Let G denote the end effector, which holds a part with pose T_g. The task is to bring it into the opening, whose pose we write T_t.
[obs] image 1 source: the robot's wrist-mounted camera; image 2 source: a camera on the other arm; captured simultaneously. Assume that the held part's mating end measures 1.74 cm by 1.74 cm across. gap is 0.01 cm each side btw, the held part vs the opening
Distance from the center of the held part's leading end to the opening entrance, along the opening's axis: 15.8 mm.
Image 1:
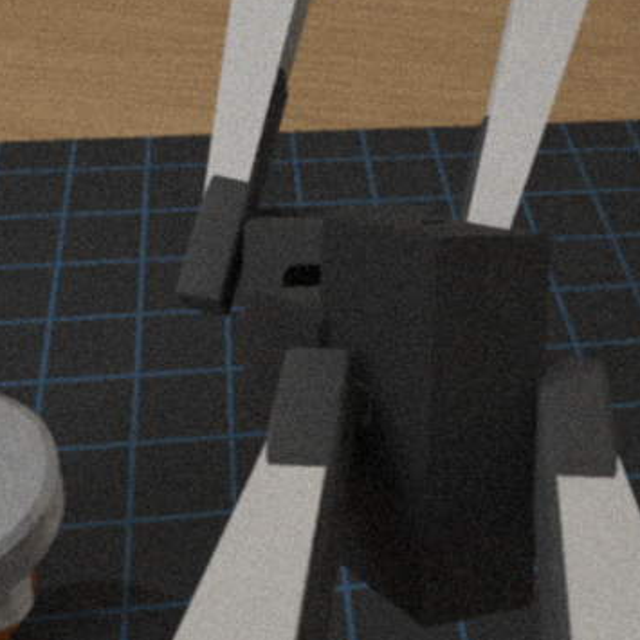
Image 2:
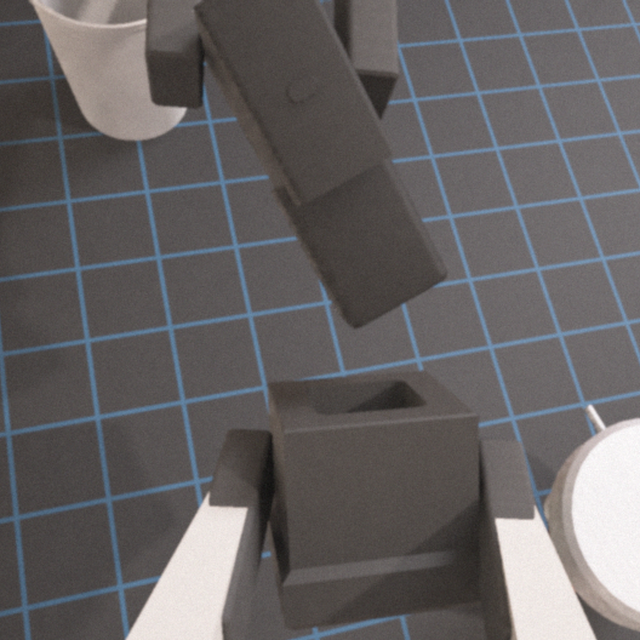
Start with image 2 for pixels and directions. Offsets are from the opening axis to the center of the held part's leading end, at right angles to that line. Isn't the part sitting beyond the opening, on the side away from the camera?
Yes
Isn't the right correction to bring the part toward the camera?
Yes
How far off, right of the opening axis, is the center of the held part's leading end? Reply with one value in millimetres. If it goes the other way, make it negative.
5.1
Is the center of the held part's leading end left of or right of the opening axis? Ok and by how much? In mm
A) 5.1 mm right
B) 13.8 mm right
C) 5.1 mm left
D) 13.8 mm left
A
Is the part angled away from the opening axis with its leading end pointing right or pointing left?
right
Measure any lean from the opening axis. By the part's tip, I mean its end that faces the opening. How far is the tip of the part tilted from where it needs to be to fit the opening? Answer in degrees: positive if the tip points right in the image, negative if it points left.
+26.1°
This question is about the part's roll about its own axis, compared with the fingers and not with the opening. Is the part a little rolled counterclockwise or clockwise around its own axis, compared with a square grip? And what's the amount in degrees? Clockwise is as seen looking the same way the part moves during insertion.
clockwise, 0.5°
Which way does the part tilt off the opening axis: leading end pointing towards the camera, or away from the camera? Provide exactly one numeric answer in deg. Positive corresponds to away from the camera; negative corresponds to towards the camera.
3.6
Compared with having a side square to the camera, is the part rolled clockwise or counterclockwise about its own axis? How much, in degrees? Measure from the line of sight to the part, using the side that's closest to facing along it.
counterclockwise, 6.5°
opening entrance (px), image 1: (340, 321)
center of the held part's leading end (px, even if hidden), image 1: (300, 347)
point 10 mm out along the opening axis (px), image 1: (340, 332)
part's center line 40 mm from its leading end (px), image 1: (449, 412)
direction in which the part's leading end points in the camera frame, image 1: [-0.52, -0.08, 0.85]
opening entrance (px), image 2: (363, 396)
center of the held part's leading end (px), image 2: (392, 297)
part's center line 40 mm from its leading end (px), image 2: (269, 64)
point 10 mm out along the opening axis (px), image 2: (361, 336)
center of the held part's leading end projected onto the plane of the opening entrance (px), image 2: (394, 391)
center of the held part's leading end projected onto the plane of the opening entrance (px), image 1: (304, 329)
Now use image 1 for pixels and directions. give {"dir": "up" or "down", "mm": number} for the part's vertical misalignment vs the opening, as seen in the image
{"dir": "down", "mm": 1.2}
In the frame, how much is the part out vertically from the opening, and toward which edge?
1.2 mm, toward the bottom edge
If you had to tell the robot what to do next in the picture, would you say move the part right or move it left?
I'd say move it right.
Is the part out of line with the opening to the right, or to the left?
left
